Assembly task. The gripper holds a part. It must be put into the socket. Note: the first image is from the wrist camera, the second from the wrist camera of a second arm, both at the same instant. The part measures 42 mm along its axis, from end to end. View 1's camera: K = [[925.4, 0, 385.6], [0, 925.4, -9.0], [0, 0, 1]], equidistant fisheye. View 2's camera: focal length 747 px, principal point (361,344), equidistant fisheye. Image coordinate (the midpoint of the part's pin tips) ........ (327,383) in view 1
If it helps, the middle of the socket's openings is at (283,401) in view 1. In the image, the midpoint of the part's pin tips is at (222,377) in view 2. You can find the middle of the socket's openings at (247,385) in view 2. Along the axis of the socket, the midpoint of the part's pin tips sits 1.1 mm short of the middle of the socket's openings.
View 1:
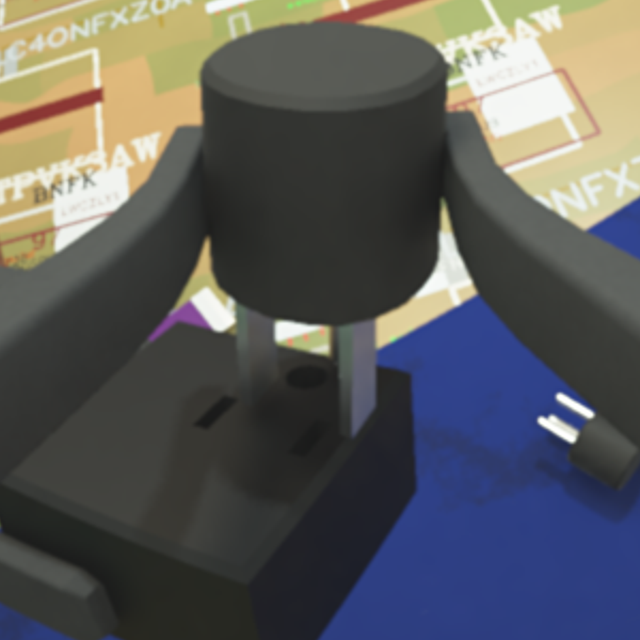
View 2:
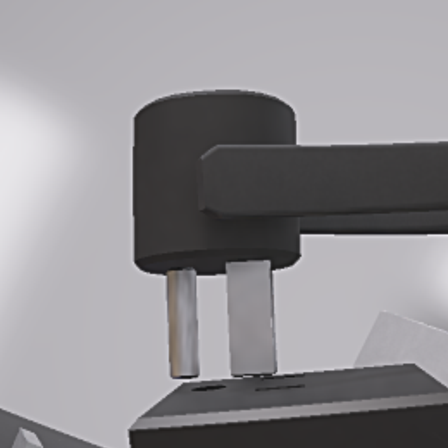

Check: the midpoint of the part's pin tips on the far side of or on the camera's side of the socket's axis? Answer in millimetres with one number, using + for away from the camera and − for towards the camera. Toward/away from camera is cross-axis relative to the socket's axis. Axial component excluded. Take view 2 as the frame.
4
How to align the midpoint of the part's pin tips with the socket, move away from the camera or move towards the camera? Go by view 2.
Towards
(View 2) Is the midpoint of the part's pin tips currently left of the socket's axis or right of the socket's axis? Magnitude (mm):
Left, 4 mm
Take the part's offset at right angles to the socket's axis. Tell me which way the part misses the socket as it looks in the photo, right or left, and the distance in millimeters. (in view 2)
Left, 4 millimeters
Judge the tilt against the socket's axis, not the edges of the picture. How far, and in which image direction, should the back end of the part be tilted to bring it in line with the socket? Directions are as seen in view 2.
2.6° to the left
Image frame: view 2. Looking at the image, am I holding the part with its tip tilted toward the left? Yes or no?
Yes
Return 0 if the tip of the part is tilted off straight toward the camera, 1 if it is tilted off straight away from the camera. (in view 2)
0
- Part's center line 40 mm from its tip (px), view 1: (325,72)
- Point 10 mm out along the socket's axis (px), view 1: (274,332)
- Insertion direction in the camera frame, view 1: [0.05, 0.98, 0.18]
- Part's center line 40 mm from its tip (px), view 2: (214,125)
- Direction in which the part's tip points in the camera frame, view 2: [0.05, 1.00, -0.02]
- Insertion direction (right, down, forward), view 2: [0.08, 0.99, 0.08]
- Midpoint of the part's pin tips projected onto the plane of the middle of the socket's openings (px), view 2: (223,383)
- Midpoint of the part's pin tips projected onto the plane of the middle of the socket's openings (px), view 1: (328,390)
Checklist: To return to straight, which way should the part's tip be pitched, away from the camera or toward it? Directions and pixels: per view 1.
The tip should be pitched 4.6° toward the camera.
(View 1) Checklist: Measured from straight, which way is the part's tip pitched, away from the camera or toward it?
The tip is pitched 4.6° away from the camera.
